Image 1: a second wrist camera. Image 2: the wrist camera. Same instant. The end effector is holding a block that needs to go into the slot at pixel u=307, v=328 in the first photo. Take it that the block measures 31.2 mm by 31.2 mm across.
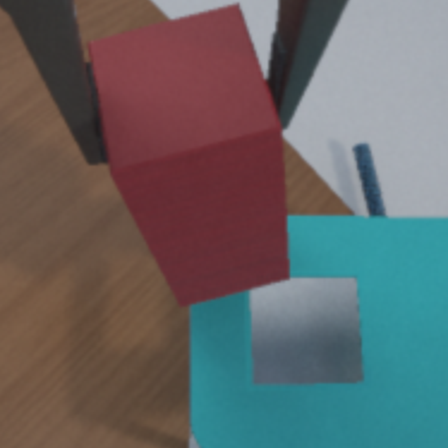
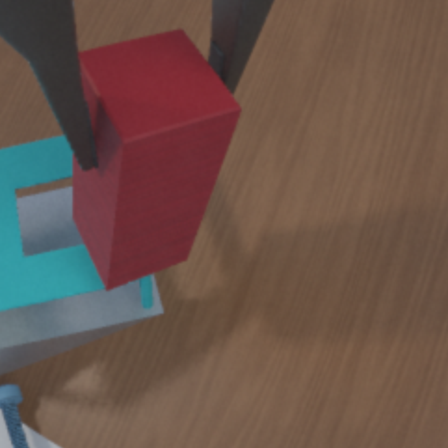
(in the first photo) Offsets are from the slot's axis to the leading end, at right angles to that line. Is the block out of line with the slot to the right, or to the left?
left
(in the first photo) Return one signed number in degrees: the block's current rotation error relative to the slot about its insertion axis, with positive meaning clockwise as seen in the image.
-12
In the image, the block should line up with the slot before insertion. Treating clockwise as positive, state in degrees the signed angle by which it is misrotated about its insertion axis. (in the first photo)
-12°
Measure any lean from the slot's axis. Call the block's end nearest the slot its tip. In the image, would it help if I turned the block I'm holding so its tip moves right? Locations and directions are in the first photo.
No
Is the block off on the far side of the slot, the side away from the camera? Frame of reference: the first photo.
Yes
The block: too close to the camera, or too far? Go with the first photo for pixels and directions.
Too far
